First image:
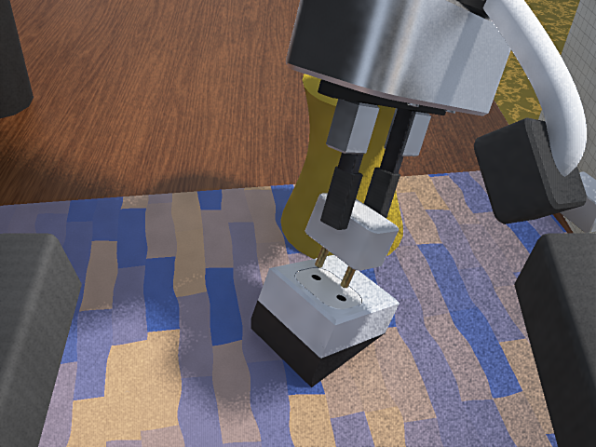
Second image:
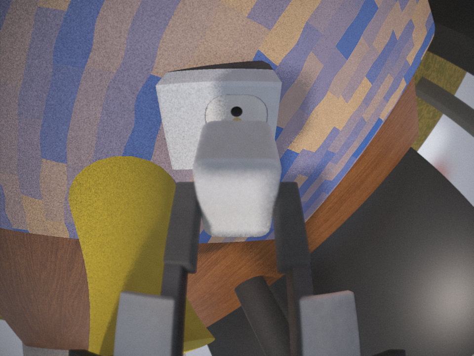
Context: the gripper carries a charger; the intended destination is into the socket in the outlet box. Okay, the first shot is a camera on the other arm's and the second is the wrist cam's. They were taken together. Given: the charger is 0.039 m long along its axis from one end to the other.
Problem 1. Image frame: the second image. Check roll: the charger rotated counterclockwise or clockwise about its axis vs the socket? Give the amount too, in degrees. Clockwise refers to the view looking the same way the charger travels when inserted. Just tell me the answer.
1° counterclockwise

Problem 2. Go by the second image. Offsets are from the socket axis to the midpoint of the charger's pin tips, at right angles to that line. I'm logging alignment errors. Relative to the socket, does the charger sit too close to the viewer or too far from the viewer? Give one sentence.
It sits too far from the viewer.

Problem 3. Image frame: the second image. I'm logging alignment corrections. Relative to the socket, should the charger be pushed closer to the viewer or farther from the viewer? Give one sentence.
It should be pushed closer to the viewer.
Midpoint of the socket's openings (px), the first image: (328, 287)
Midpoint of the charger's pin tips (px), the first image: (330, 276)
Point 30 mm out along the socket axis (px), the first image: (348, 239)
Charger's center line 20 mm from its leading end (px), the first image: (345, 243)
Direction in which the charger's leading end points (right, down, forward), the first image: [-0.34, 0.86, 0.37]
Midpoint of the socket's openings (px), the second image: (236, 129)
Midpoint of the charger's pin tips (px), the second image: (237, 139)
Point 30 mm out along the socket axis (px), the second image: (239, 171)
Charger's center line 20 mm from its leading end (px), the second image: (237, 168)
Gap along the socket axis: 6 mm
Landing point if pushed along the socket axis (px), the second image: (236, 132)
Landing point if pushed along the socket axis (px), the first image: (326, 286)

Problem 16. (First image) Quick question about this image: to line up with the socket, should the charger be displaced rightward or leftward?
It should be displaced rightward.

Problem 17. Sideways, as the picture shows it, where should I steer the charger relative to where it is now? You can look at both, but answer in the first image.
Further right
